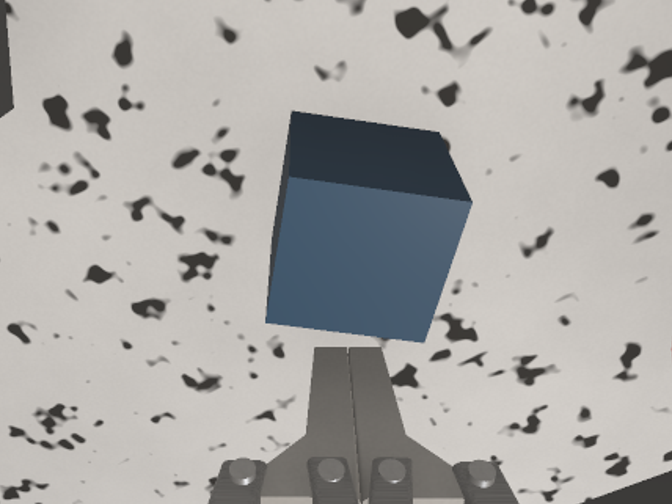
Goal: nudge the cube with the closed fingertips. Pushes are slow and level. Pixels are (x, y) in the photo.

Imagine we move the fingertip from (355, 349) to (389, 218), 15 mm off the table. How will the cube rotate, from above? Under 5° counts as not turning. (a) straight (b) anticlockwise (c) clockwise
b
